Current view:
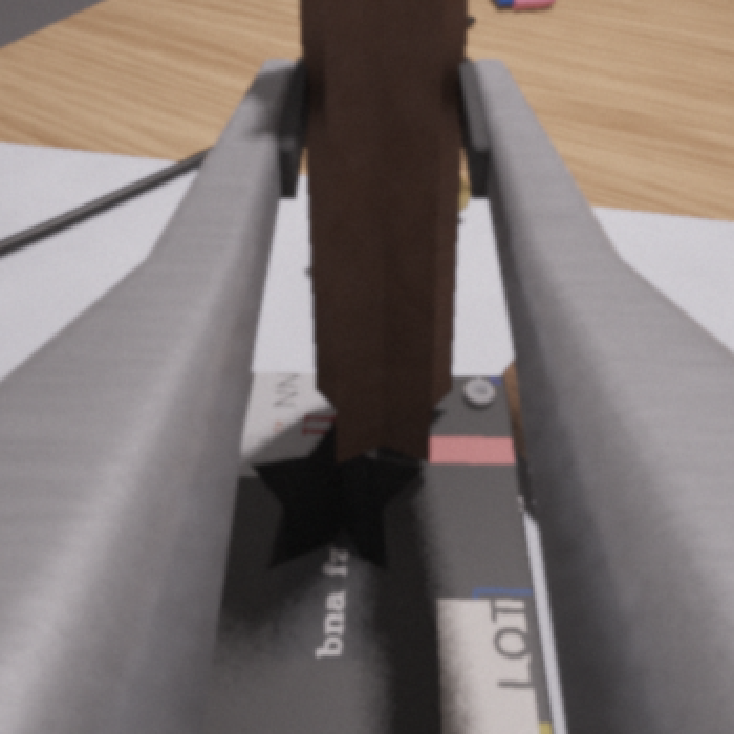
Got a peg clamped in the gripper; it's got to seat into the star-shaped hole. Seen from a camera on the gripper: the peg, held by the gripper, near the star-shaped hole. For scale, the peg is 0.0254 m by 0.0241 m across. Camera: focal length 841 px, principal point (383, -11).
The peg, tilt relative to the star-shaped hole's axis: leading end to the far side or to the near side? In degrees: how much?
0.0 degrees
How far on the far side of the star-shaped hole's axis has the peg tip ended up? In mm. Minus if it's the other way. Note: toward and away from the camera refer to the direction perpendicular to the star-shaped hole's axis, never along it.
12
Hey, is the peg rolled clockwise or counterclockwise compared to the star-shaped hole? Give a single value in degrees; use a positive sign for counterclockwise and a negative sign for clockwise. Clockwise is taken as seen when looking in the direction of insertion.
1.0
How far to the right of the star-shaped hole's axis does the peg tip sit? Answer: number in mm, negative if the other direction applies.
9
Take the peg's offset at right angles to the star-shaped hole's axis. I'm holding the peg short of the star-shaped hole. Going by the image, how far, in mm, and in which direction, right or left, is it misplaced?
9 mm, right
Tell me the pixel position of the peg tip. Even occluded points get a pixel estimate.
(383, 409)
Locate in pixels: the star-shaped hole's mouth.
(334, 491)
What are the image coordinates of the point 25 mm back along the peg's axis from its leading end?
(383, 300)
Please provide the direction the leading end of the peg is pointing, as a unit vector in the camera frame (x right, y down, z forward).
[0.00, 0.92, 0.38]
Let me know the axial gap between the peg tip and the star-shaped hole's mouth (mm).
4 mm
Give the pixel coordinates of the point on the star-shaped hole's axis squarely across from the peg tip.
(334, 473)
